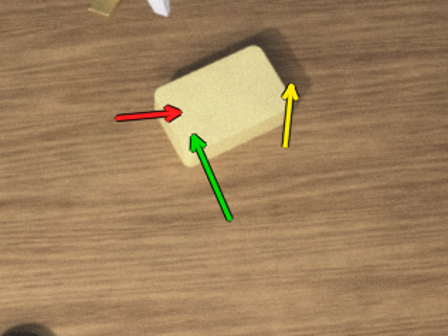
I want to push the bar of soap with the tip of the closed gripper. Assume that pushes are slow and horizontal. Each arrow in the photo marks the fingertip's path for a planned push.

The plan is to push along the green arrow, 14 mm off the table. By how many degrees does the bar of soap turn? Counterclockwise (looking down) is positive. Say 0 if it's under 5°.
-19
